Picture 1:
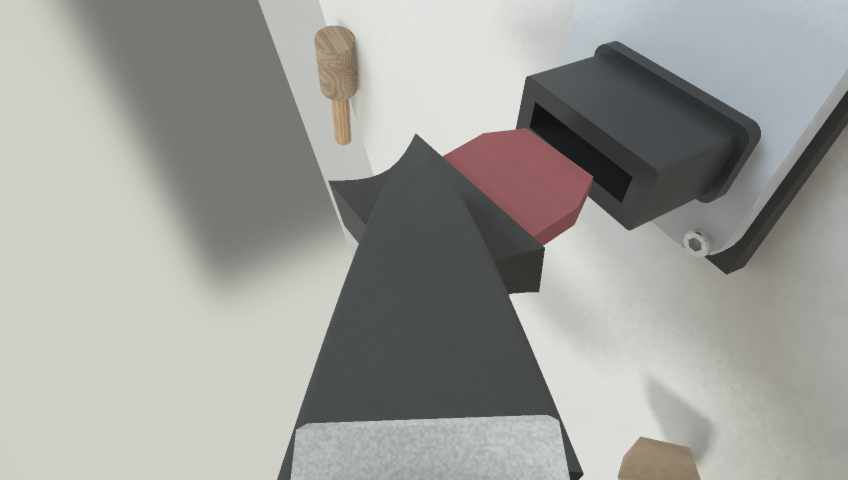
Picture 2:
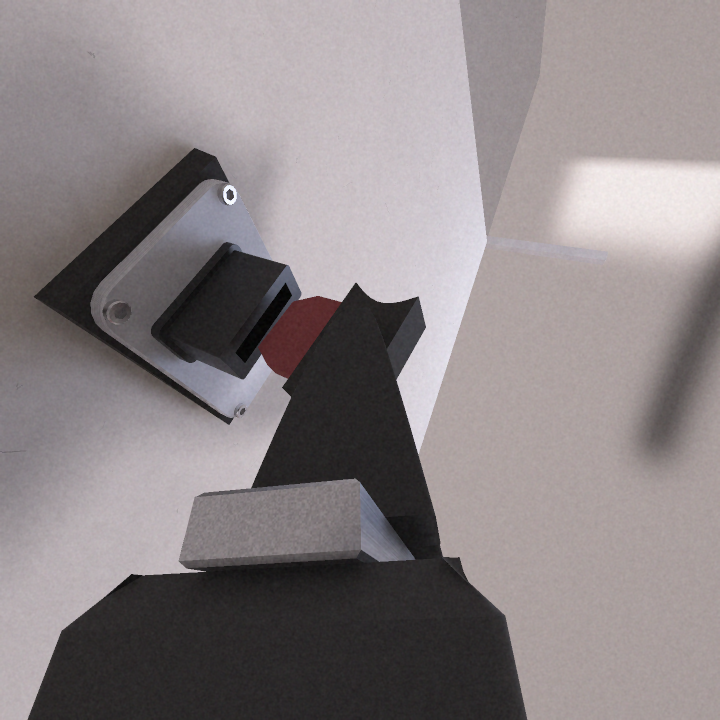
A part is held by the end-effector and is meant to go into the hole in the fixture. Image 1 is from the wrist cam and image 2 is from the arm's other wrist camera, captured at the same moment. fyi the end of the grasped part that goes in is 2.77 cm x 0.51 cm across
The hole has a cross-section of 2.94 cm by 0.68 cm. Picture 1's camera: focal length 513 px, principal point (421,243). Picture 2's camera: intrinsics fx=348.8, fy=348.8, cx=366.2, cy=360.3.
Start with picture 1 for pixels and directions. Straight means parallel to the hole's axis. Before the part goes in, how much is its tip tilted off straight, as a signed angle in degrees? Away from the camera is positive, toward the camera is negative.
-4.4°
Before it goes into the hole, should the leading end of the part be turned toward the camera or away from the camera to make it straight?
away
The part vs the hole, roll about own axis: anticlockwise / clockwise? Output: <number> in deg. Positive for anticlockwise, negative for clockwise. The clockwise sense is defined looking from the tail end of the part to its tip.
0.3
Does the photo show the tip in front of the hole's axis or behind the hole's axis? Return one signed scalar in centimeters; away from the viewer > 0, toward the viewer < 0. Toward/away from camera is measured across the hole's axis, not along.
-0.01
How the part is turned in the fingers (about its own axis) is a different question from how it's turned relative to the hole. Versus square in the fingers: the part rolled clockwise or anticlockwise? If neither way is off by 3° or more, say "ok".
anticlockwise
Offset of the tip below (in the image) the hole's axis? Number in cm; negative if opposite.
0.01
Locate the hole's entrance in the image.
(576,149)
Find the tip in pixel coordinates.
(557,157)
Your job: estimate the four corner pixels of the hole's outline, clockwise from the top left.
(535,101), (632,177), (621,203), (529,127)
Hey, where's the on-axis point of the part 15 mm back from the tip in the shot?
(501,192)
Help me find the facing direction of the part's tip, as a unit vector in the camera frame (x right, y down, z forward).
[0.82, -0.50, 0.27]
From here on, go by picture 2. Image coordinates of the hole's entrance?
(265,321)
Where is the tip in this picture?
(278,326)
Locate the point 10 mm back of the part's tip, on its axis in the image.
(301,334)
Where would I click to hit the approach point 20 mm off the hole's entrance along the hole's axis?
(317,340)
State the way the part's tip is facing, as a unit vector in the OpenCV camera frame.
[-0.82, -0.29, 0.48]
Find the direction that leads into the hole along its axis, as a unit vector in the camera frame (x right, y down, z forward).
[-0.89, -0.32, 0.32]
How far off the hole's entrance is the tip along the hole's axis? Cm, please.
0.53 cm
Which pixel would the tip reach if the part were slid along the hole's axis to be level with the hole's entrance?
(265,322)
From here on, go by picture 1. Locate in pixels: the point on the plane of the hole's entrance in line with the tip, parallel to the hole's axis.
(576,150)
